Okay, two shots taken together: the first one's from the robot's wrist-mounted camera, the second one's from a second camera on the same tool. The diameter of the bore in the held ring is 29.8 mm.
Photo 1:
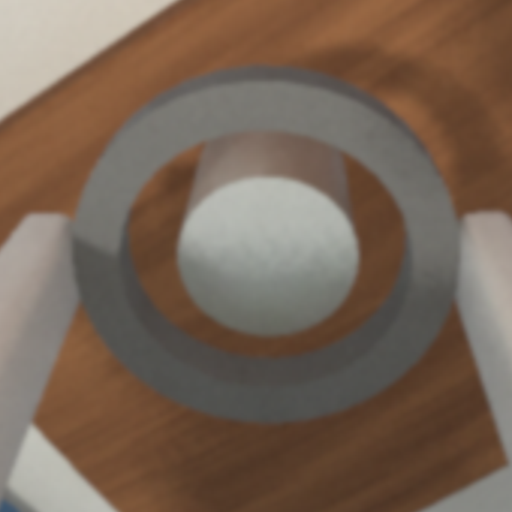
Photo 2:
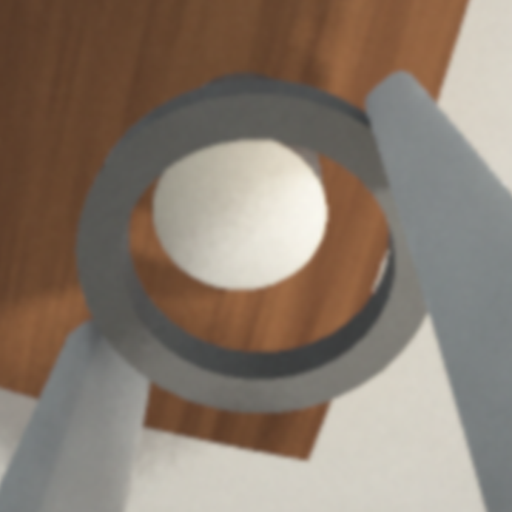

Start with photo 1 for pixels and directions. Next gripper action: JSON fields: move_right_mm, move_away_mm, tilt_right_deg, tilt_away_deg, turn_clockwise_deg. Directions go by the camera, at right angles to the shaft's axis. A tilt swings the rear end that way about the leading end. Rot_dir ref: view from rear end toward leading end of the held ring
{"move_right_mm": 0.2, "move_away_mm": 3.4, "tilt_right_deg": 0, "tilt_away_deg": 0, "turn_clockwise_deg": 0}
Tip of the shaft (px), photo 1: (267, 259)
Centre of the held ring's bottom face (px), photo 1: (266, 242)
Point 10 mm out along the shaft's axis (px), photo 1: (265, 304)
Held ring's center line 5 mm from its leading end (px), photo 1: (265, 263)
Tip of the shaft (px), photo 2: (239, 215)
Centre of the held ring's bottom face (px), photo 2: (258, 244)
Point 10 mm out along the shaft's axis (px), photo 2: (235, 255)
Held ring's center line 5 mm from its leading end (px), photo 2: (257, 264)
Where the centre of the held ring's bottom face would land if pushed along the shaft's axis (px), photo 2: (258, 234)
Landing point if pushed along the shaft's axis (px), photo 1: (267, 232)
